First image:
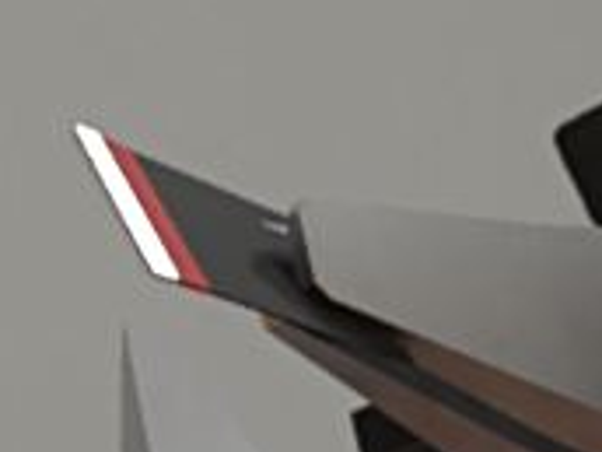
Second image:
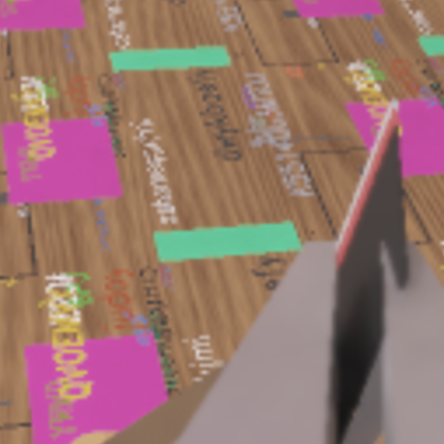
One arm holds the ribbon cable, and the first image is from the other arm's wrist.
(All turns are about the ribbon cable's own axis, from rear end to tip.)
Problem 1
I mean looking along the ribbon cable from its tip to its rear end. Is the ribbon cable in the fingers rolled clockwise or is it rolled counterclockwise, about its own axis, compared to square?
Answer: counterclockwise
